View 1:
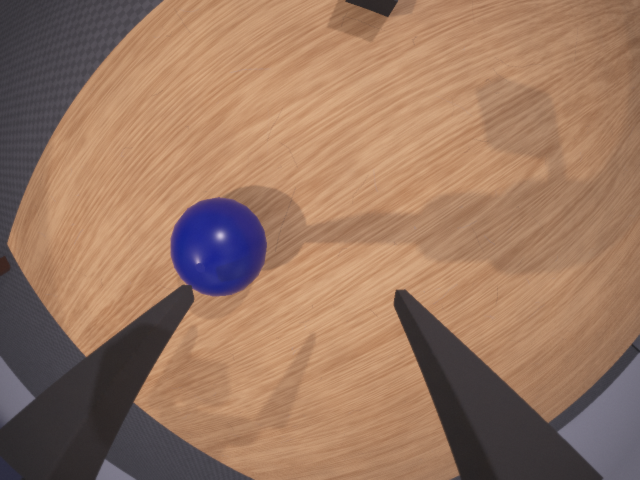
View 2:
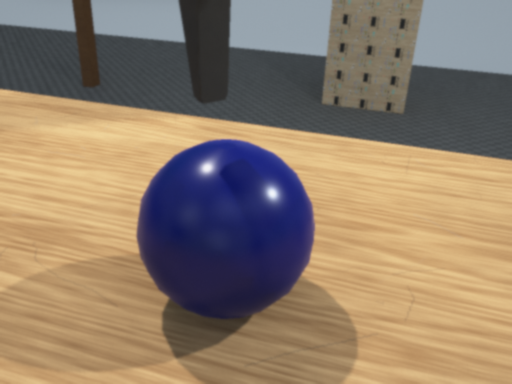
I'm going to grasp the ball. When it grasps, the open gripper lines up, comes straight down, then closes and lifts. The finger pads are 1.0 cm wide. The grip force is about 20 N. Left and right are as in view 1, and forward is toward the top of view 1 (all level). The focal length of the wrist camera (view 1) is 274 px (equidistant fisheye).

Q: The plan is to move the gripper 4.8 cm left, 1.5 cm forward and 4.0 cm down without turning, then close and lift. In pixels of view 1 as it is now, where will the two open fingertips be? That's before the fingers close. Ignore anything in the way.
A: (149, 237) and (297, 239)

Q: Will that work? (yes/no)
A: yes
